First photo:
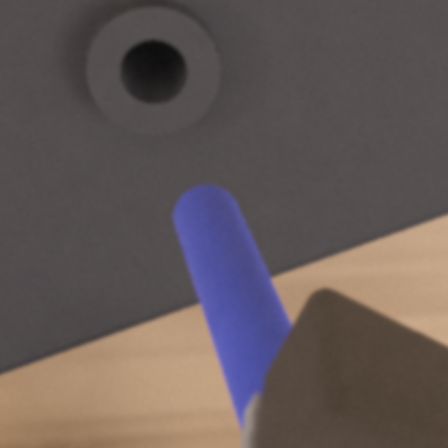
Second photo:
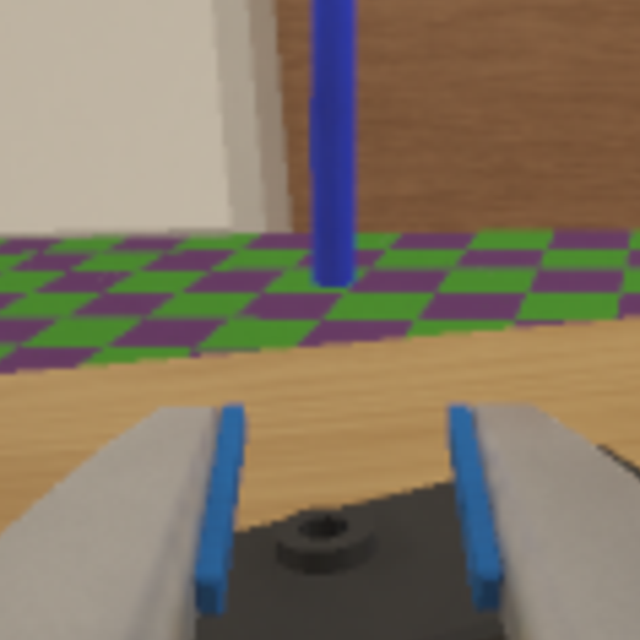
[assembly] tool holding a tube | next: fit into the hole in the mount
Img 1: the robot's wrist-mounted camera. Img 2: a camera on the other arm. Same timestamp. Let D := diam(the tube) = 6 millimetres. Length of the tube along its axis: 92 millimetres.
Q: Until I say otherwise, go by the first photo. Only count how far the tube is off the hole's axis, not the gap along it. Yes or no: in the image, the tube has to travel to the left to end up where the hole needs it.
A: Yes
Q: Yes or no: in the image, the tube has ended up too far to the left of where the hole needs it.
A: No
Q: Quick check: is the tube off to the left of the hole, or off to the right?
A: It's off to the right.
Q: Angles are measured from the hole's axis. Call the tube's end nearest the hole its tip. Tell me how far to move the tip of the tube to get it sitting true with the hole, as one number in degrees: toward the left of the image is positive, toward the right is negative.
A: -4.3°
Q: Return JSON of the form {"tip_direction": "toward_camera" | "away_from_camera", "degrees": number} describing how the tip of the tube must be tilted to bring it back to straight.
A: {"tip_direction": "toward_camera", "degrees": 6.8}
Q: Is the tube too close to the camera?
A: No.
